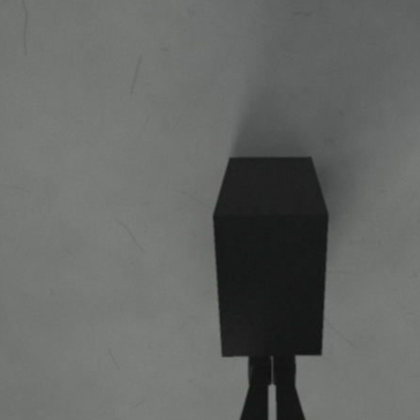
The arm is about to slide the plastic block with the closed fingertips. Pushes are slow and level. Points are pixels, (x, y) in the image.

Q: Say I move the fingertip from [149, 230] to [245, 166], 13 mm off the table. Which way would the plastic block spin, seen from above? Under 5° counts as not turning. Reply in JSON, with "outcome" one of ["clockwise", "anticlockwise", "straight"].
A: {"outcome": "clockwise"}
